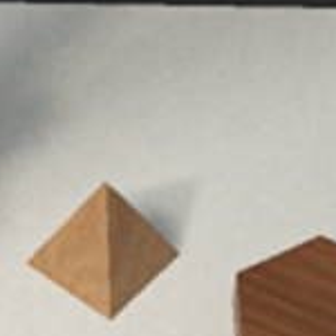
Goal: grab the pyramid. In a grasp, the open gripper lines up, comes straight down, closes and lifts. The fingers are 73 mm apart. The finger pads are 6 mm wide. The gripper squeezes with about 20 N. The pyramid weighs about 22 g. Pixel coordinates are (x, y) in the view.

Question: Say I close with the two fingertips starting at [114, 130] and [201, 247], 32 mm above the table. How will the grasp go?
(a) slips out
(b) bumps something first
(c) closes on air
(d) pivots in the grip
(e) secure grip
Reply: c
